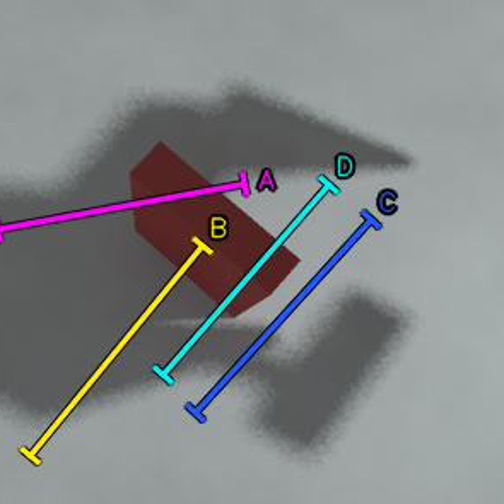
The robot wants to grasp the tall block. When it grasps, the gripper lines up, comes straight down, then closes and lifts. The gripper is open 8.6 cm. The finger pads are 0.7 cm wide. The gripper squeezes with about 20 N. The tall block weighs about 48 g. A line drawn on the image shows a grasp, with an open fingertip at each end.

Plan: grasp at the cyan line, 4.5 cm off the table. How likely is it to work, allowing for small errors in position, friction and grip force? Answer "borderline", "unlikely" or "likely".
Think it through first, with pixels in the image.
Open fingertips: [163, 374] and [328, 184]
Way in: clear.
The fingers overlap it by 2.5 cm from their tips.
Width at the pads: 1.3 cm
Once gripped, the pads press on it head-on.
Weight: about 48 g
Center of mass: [202, 242], 2.0 cm horizontally from the middle of where it's gripped
The pads can hold that.
Answer: likely
